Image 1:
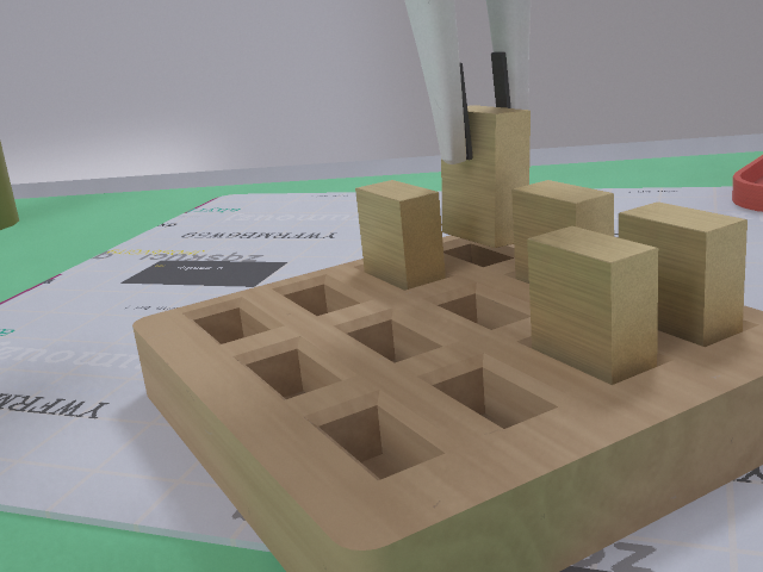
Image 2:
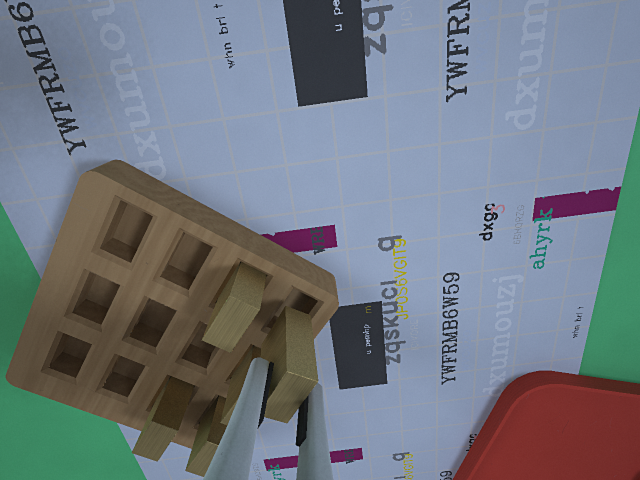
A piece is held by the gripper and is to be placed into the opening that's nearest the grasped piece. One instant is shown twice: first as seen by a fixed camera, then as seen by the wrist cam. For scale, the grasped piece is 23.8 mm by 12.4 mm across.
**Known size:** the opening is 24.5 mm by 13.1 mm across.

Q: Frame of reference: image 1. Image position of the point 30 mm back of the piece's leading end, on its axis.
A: (484, 132)
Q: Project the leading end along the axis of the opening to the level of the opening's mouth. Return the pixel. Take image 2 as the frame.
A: (286, 322)
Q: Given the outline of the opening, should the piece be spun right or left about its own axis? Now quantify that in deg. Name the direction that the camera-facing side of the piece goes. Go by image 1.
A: left, 3°
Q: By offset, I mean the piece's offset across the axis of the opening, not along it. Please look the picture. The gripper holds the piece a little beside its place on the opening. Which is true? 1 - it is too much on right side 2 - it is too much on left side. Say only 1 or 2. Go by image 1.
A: 1
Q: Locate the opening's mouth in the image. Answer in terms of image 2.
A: (291, 316)
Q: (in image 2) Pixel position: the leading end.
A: (285, 329)
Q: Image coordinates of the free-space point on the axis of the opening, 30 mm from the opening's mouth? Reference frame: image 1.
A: (470, 149)
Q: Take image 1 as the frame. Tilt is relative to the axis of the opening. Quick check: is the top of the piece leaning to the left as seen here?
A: No.
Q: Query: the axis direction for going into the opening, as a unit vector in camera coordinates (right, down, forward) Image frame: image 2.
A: [-0.04, -0.42, 0.91]
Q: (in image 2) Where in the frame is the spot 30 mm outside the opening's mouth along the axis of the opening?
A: (289, 365)
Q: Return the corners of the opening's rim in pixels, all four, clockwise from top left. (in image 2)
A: (293, 290), (318, 303), (290, 340), (265, 329)
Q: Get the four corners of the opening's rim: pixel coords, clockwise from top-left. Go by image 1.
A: (435, 246), (470, 237), (521, 253), (484, 264)
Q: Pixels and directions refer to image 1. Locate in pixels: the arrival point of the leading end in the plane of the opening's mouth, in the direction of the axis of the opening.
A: (485, 253)
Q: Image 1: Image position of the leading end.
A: (484, 236)
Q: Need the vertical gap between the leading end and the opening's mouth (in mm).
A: 5.0 mm
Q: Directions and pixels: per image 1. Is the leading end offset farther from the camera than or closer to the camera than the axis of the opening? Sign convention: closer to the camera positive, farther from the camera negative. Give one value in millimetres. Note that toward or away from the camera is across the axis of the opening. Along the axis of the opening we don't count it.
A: 3.7
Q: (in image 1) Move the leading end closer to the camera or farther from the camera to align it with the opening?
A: farther
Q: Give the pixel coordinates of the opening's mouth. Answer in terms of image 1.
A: (477, 250)
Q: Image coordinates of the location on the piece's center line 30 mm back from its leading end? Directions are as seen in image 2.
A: (286, 384)
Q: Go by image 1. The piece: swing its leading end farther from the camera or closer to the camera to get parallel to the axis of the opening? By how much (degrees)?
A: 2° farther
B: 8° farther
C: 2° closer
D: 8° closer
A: A
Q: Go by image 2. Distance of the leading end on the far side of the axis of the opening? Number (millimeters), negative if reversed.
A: 3.7
